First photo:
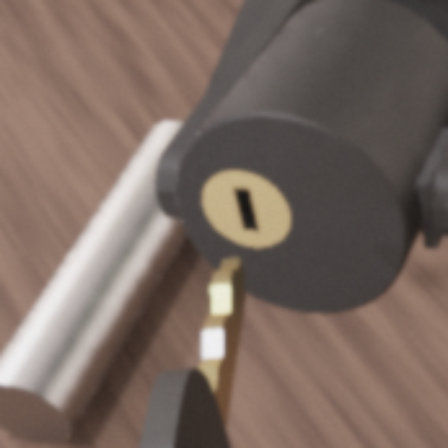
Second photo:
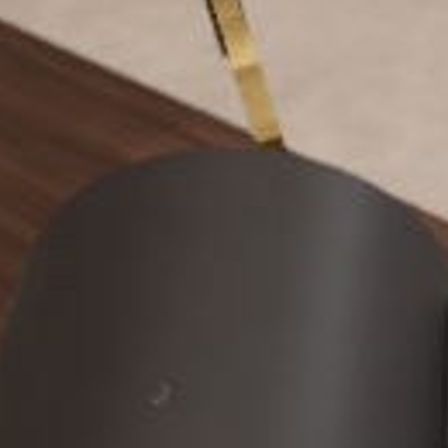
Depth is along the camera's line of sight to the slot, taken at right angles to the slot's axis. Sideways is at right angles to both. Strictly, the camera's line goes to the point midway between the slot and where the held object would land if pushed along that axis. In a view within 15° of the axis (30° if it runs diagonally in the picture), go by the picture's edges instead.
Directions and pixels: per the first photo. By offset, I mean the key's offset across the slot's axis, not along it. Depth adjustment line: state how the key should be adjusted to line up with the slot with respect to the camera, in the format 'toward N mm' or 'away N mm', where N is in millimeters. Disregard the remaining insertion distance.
away 5 mm
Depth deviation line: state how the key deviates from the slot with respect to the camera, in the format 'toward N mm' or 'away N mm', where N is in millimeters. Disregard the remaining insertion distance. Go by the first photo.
toward 5 mm
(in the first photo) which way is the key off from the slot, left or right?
right
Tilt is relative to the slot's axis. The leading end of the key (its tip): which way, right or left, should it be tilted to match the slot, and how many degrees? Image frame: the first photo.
Right, 13°
